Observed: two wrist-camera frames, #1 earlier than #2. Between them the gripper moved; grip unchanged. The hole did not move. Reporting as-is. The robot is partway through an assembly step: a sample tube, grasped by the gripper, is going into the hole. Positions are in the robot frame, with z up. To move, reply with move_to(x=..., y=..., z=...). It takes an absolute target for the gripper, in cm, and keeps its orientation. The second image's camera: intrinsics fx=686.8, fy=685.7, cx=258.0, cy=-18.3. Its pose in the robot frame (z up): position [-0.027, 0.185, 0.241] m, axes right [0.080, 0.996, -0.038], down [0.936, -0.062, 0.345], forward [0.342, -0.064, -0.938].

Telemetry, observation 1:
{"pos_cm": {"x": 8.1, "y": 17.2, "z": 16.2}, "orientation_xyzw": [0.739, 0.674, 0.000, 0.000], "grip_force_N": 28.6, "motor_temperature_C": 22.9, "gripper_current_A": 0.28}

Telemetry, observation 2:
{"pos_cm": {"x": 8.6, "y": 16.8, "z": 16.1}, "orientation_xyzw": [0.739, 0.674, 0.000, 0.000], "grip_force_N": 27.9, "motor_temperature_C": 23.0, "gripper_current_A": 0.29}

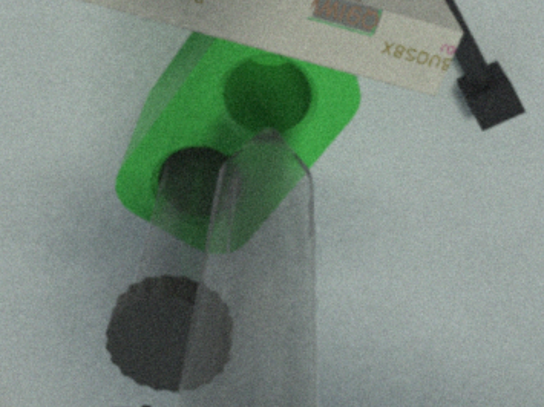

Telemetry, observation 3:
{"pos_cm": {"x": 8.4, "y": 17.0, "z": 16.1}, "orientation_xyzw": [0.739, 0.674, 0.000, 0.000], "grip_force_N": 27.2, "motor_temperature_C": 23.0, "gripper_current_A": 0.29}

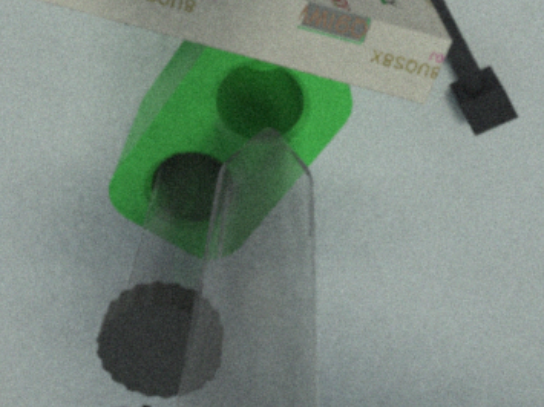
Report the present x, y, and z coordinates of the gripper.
{"x": 8.4, "y": 17.0, "z": 16.1}

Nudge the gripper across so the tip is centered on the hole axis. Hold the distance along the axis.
move_to(x=8.4, y=16.7, z=16.1)

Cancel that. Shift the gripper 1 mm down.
move_to(x=8.4, y=17.0, z=16.0)

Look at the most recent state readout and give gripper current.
0.29 A
